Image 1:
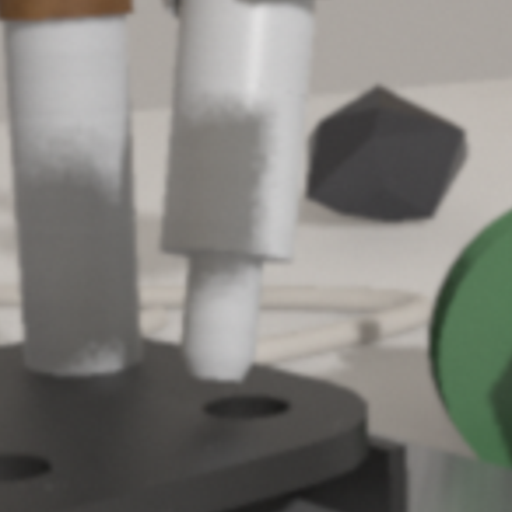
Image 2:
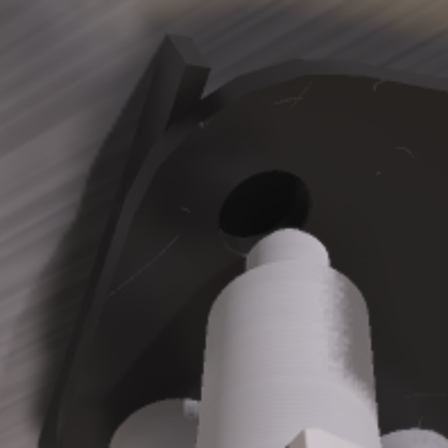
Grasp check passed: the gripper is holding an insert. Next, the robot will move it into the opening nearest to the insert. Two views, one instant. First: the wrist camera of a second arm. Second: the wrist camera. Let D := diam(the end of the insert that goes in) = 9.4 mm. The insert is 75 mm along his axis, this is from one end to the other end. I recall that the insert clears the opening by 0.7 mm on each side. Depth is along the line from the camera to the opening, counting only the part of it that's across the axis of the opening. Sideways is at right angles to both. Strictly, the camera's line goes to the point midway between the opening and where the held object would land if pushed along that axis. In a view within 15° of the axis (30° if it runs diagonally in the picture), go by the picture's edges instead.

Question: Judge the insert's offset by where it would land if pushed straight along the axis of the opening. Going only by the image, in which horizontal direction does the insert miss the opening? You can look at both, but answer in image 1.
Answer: Leftward

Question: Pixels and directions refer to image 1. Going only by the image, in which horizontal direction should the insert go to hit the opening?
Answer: Rightward

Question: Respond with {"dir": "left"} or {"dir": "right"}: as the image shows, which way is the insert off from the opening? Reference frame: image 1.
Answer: {"dir": "left"}

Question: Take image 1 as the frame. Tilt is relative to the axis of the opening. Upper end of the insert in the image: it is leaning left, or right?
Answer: right

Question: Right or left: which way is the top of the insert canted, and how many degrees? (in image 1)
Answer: Right, 7 degrees

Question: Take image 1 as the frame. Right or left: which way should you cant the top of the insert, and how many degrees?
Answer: Left, 7 degrees

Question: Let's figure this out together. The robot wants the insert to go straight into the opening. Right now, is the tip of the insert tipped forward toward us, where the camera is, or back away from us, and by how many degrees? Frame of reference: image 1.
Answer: Forward toward us, 15 degrees.

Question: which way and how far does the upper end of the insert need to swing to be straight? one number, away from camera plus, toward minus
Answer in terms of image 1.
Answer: -15°
